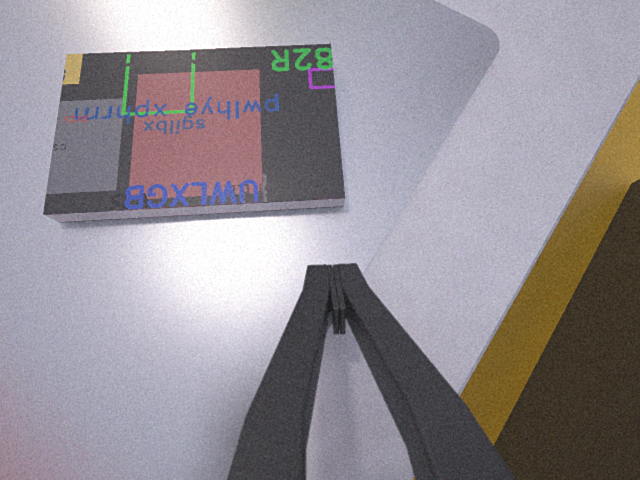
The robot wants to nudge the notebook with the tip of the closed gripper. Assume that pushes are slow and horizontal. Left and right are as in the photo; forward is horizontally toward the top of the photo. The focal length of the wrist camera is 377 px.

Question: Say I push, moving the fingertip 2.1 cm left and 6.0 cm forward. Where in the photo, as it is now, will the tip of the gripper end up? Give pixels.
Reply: (287, 152)

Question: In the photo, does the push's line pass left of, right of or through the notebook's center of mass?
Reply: Right of it

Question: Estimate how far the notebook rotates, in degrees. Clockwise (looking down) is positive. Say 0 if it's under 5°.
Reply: -15
